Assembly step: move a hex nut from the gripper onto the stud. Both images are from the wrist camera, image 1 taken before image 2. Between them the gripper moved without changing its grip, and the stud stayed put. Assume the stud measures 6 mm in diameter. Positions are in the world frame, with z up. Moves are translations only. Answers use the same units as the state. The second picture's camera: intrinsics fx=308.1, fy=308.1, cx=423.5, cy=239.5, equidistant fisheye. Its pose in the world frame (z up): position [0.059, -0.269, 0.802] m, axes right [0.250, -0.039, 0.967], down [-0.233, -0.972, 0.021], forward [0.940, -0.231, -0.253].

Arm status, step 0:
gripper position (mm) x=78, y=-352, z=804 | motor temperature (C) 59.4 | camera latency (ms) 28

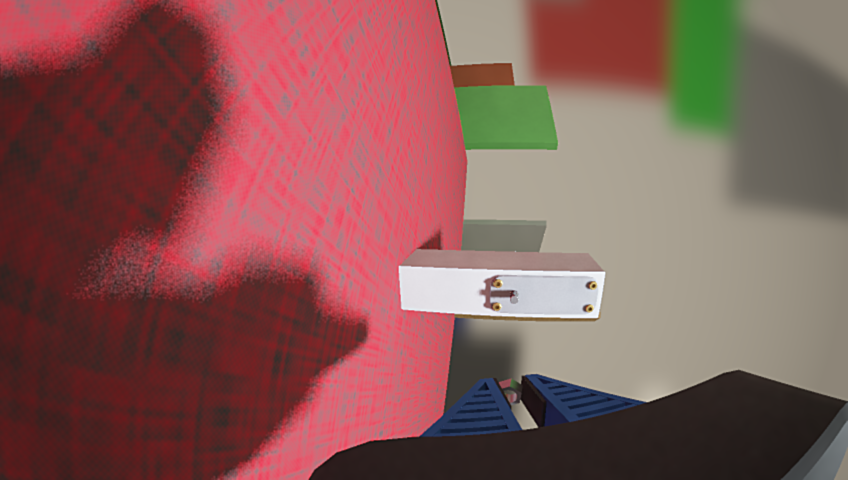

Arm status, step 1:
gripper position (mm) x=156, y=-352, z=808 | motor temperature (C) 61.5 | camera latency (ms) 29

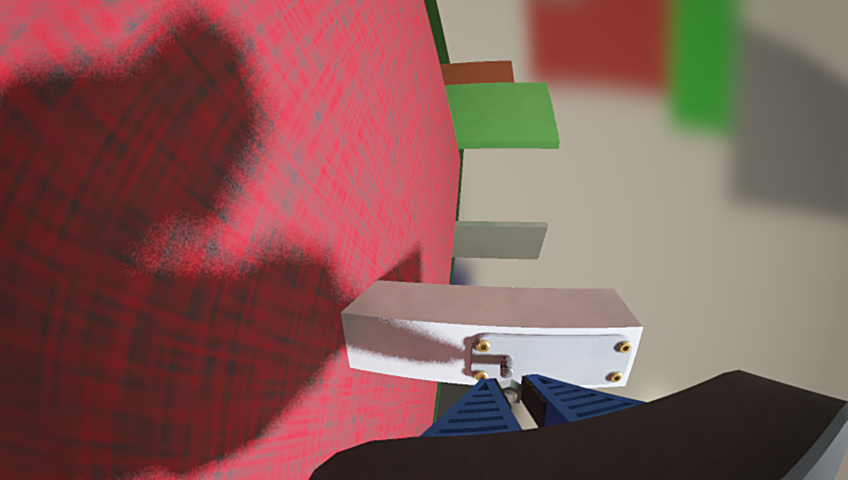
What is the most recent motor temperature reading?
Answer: 61.5 C
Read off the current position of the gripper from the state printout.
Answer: x=156, y=-352, z=808
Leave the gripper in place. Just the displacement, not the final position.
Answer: x=0, y=0, z=0
